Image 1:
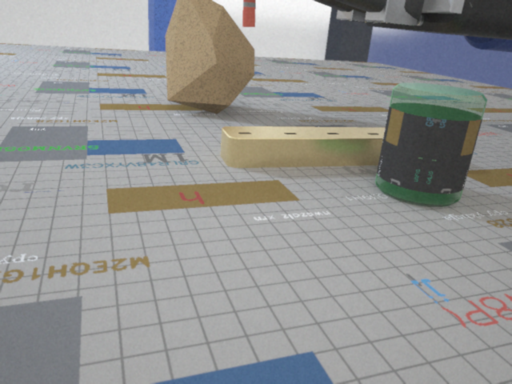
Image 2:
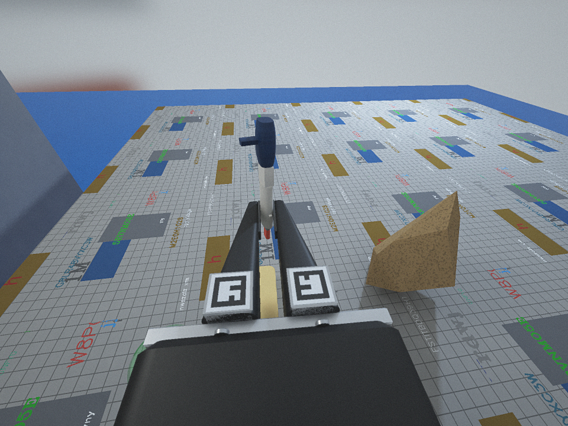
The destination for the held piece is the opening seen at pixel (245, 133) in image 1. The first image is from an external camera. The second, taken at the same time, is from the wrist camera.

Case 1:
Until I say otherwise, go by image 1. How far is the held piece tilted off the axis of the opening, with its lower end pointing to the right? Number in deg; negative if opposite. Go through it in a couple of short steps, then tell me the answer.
Lower end at x=248, y=27
10 mm back along its center line: x=249, y=3
If it were straight, that would be at x=250, y=3
The difference has a component of 1.0 px to the left
At about 2.26 px/mm, that's 1.0 / 2.26 = 0.4 mm
Its back end leans asin(0.4 / 10) = 2° that way, so its lower end points to the right
So: +2
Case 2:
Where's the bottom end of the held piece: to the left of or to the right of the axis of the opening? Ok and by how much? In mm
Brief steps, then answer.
Lower end at x=248, y=27, opening at x=245, y=133
Gap along the axis ≈ 46.8 mm
Pushed straight in, it lands at x=242, y=128
Its miss has a component of 3.1 px to the left
Scale that way ≈ 2.07 px/mm
Offset = 3.1 / 2.07 = 1.5 mm
So: 1.5 mm left
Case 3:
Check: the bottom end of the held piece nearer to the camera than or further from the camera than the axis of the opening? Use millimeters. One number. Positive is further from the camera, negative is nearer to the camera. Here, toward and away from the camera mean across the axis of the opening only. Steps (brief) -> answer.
Image 1: lower end at x=248, y=27, opening at x=245, y=133
Image 2: lower end at x=267, y=236, opening at x=258, y=275
Let g be the gap along the axis, d the offset away from image 1's camera, and s the offset to the right in image 1
s ≈ -1.5 mm
In image 1 it looks 47.5 mm out along the axis: 0.97 g + 0.24 d = 47.5
In image 2 it looks 8.7 mm across the axis (right is positive): 0.94 d - 0.34 s = 8.7
Solving: g = 46.8 mm, d = 8.7 mm
So: +8.7
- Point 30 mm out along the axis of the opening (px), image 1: x=249, y=67
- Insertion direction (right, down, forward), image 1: [-0.08, 0.93, 0.37]
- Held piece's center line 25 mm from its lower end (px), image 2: x=266, y=207
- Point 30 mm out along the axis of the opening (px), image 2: x=255, y=251
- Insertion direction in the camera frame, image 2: [-0.02, 0.76, 0.65]
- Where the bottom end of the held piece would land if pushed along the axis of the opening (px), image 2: x=268, y=275
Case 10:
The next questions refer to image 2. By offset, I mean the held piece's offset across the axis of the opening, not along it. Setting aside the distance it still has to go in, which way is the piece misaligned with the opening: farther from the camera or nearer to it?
Nearer
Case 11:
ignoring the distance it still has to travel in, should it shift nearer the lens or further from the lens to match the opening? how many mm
further from the lens, 1.2 mm
